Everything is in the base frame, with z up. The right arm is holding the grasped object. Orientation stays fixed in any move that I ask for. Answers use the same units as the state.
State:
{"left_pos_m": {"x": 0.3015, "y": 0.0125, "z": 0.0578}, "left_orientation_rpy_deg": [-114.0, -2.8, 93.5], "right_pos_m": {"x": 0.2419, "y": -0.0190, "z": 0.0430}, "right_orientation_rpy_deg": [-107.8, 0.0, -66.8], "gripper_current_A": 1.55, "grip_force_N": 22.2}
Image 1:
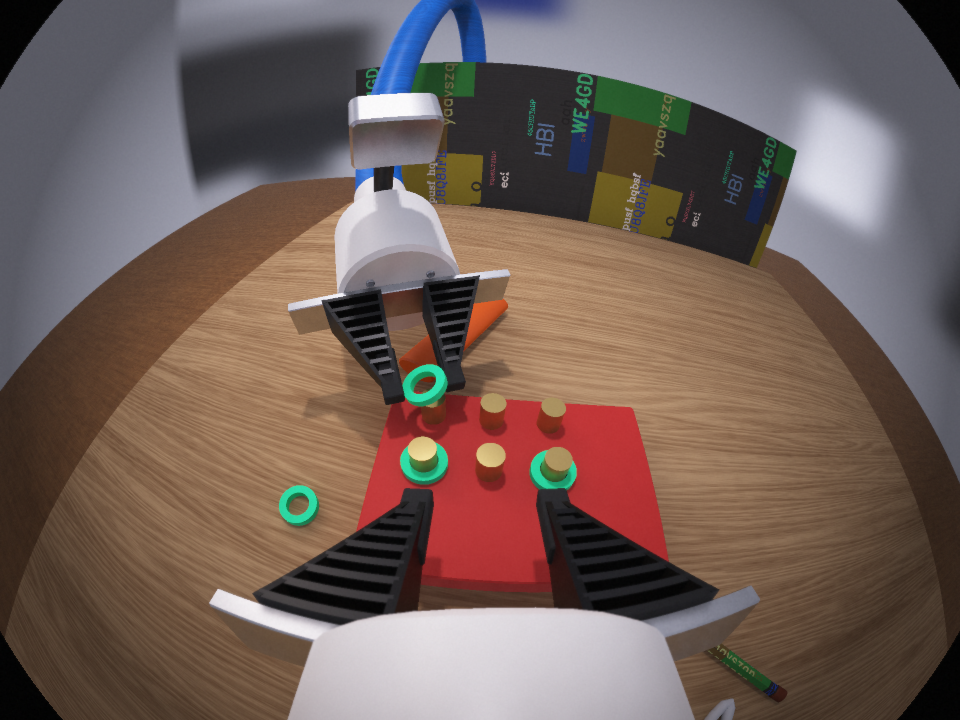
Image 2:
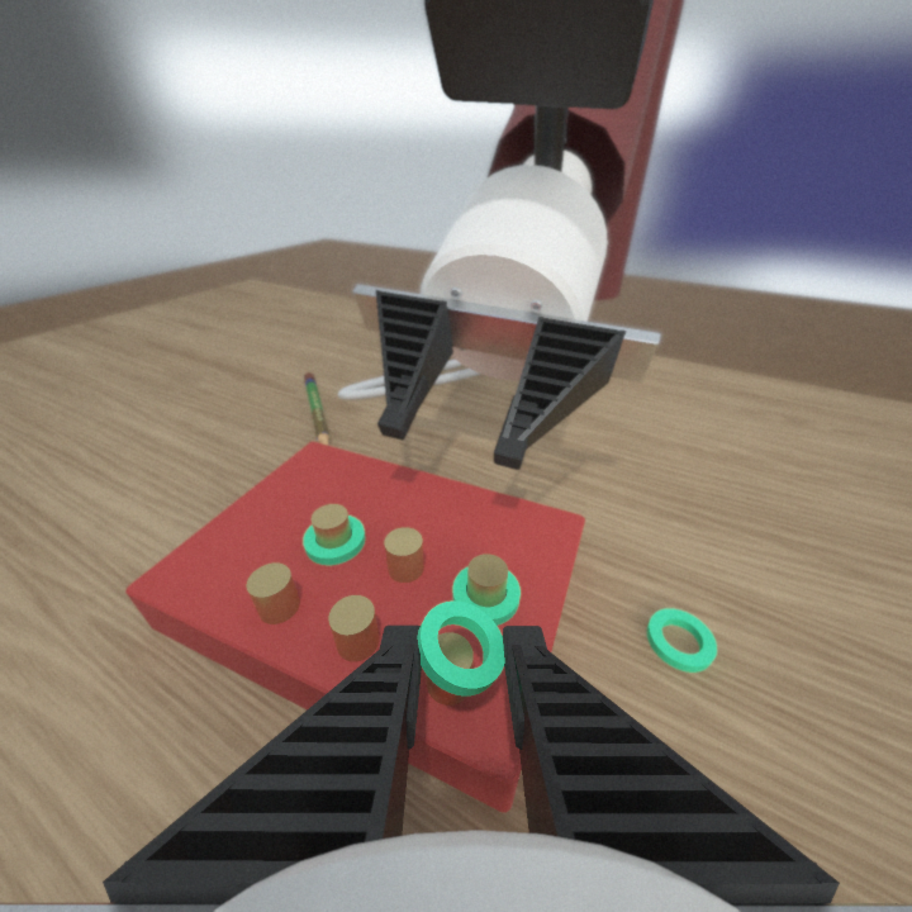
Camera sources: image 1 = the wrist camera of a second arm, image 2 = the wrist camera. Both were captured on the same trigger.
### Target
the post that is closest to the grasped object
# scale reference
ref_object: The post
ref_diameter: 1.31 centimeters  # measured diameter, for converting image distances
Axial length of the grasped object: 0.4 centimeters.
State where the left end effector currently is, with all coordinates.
{"x": 0.3015, "y": 0.0125, "z": 0.0578}
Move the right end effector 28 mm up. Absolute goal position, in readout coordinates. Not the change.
{"x": 0.2419, "y": -0.0190, "z": 0.0710}
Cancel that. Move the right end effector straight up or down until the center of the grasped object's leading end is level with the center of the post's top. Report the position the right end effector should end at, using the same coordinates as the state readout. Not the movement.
{"x": 0.2419, "y": -0.0190, "z": 0.0369}
